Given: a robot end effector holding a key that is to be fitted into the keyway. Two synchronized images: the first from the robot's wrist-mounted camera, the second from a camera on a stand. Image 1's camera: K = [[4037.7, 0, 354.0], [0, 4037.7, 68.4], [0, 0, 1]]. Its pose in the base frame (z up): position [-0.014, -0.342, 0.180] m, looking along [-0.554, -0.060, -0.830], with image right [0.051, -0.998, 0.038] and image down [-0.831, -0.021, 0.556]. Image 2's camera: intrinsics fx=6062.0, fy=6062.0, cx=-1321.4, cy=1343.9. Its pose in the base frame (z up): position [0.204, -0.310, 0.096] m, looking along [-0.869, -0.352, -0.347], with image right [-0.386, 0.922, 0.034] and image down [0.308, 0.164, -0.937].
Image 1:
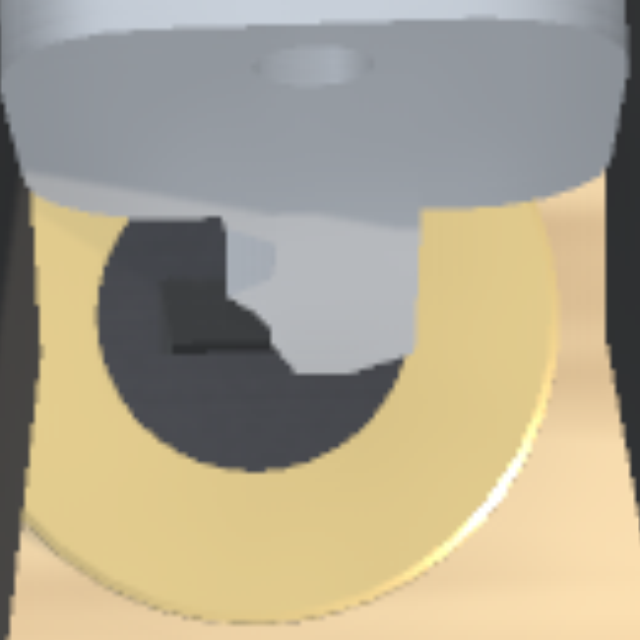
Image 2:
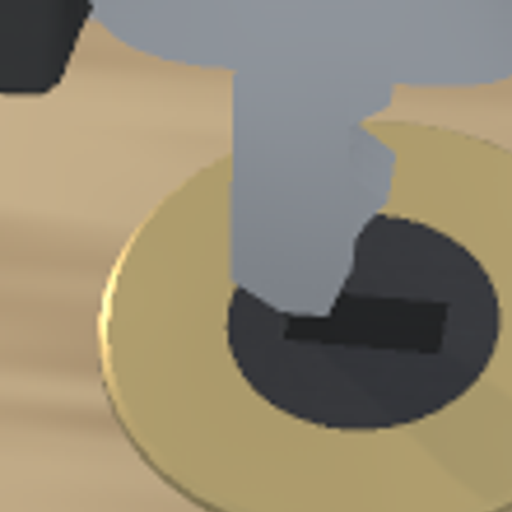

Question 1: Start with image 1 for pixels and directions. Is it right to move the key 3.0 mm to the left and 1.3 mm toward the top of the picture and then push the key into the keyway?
No. Swing the key's rear end 8.8 degrees toward the bottom of the picture, pivoting on its tip. Then make that move, and push it straight in.
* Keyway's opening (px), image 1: [254, 314]
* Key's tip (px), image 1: [323, 342]
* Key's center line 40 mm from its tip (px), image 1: [312, 36]
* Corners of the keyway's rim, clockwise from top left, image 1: [158, 279], [347, 273], [349, 348], [160, 354]
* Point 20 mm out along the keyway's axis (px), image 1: [252, 253]
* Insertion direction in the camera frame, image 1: [-0.02, 0.18, 0.98]
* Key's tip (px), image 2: [308, 290]
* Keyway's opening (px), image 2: [362, 321]
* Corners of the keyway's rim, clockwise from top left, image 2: [286, 288], [448, 303], [439, 354], [277, 339]
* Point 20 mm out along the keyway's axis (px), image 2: [377, 77]
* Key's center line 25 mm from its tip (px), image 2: [320, 46]
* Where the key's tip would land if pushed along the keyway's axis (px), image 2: [308, 294]
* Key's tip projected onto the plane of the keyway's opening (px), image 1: [323, 343]
